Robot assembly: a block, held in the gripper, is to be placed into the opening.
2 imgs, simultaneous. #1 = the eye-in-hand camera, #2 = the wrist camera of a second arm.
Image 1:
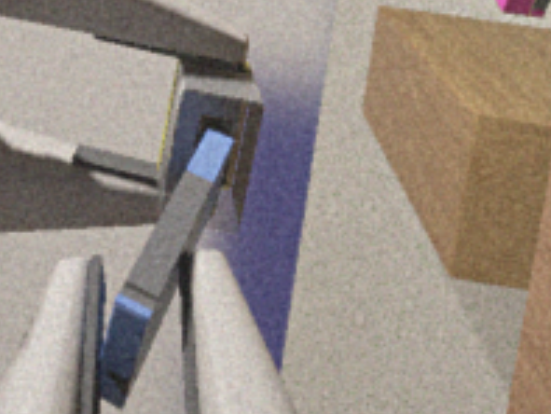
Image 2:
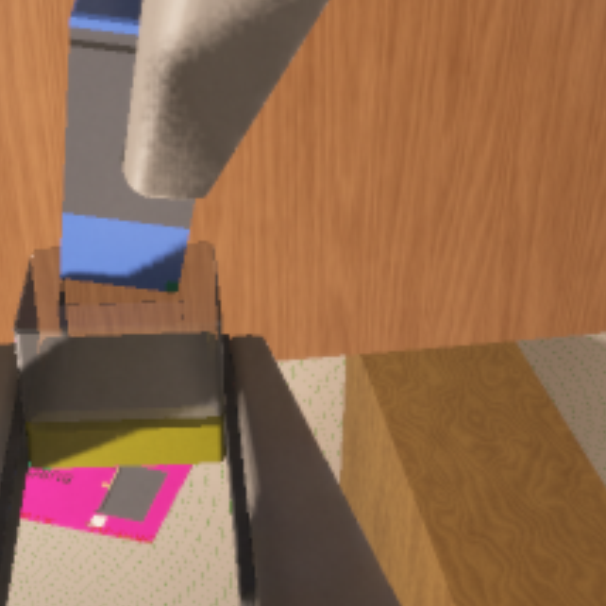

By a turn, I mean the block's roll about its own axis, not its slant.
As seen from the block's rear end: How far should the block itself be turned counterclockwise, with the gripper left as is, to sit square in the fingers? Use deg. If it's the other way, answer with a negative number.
19

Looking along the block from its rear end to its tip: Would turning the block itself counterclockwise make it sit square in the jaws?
Yes
